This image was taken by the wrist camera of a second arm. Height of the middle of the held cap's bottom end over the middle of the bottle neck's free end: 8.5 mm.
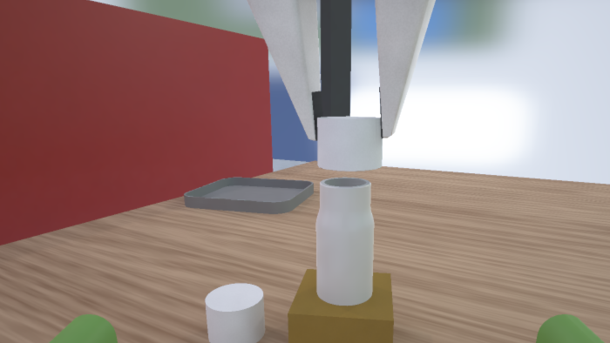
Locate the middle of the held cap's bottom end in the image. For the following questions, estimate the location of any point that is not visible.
(349, 165)

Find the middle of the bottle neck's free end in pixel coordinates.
(345, 182)

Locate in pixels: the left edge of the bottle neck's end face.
(320, 181)

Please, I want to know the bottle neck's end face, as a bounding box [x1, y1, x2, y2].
[320, 177, 369, 187]

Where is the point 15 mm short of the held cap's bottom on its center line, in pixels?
(350, 137)

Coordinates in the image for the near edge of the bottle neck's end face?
(345, 187)

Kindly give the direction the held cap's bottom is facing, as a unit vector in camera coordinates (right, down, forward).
[0.00, 0.97, 0.25]

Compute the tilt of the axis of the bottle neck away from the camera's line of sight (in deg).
78°

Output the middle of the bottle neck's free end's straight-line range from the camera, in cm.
20.4 cm

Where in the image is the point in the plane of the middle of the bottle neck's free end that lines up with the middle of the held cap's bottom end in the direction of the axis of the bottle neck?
(349, 181)

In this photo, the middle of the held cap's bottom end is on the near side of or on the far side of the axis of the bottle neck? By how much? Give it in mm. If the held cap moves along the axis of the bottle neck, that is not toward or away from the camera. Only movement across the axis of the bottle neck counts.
Unclear from this view: probably between 1.0 mm to the near side and 10.0 mm to the far side. I'd look again from closer, or from another side.

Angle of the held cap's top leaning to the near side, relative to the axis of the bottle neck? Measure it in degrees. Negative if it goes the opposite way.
0
